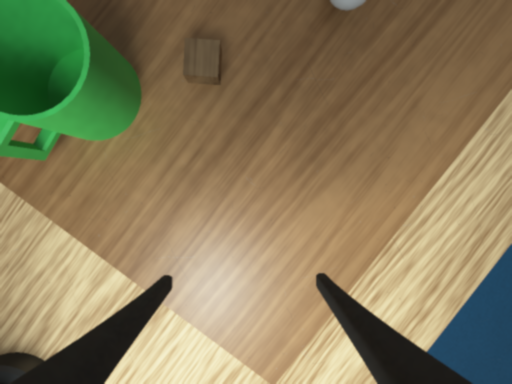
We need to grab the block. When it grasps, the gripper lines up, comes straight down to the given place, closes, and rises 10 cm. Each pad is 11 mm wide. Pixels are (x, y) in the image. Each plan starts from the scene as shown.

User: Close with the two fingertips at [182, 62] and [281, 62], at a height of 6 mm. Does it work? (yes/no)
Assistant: yes

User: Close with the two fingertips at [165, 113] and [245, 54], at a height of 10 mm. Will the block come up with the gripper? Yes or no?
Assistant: No

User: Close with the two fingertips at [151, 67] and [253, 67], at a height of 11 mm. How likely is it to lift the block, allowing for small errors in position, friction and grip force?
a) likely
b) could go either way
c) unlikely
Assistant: a

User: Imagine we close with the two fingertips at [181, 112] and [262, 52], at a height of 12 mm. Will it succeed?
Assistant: No

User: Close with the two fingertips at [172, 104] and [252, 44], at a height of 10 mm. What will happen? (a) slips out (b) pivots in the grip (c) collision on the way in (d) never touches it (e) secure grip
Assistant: a

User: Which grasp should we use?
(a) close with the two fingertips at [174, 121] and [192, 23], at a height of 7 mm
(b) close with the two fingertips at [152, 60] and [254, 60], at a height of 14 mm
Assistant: (b)

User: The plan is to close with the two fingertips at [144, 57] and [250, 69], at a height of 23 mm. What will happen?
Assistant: The fingers miss it, and close on air.

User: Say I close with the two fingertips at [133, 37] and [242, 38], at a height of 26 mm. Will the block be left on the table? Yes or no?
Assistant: Yes

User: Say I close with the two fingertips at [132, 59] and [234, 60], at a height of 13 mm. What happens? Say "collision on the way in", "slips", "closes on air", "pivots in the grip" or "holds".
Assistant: collision on the way in
